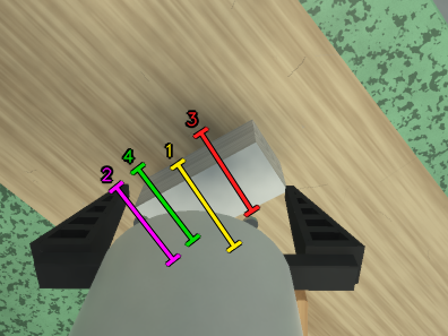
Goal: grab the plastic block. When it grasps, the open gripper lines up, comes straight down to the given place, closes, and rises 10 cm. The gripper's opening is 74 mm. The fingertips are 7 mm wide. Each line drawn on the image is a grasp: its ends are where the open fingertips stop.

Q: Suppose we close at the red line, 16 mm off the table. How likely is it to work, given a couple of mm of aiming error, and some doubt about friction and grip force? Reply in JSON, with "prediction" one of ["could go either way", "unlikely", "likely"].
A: {"prediction": "likely"}
